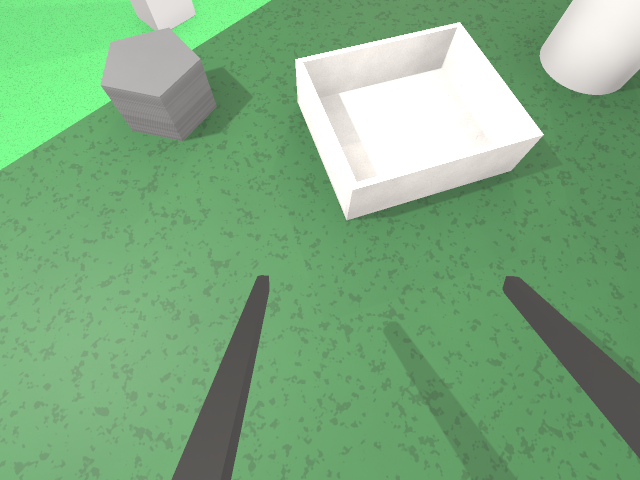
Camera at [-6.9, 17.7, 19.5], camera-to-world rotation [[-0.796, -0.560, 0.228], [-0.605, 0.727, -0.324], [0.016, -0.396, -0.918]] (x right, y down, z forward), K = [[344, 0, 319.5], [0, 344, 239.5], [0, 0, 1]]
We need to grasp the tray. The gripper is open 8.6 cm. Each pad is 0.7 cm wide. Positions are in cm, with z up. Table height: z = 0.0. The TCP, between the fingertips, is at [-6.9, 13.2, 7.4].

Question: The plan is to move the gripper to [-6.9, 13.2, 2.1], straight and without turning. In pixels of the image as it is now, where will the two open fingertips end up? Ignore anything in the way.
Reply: [281, 311] and [451, 311]

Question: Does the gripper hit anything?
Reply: No
